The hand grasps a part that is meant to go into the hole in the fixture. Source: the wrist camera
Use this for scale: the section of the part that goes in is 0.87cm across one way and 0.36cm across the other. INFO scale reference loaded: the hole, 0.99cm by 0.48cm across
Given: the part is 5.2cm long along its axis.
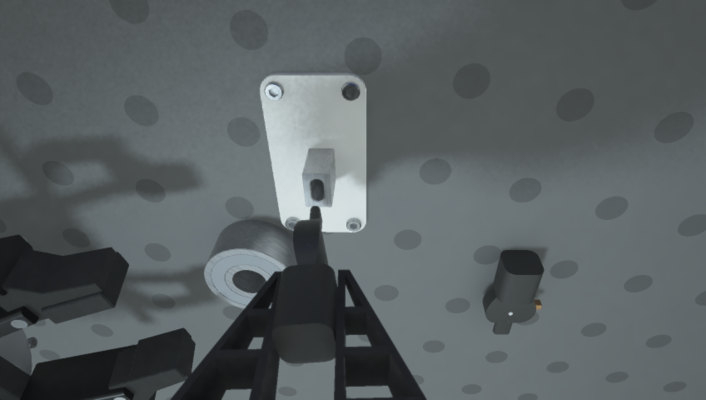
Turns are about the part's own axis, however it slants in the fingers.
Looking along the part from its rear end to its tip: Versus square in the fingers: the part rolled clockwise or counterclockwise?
counterclockwise
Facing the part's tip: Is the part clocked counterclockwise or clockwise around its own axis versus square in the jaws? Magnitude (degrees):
clockwise, 5°
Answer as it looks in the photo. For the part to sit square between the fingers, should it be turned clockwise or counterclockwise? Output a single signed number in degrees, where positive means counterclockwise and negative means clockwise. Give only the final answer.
-5
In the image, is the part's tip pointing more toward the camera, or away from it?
away
